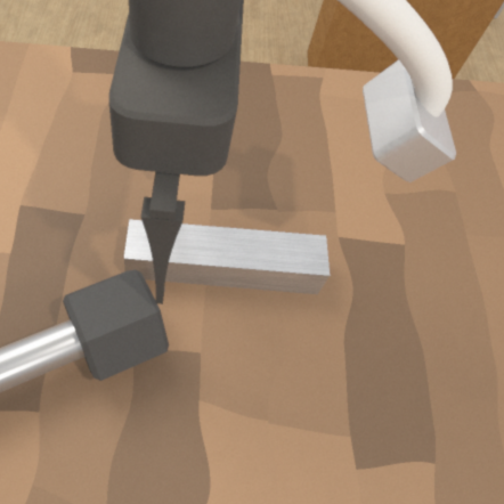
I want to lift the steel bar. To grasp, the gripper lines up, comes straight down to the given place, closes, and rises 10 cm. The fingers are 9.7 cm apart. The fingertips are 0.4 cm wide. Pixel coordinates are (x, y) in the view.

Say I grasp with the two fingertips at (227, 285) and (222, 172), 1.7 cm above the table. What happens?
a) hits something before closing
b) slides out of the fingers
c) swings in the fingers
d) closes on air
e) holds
e
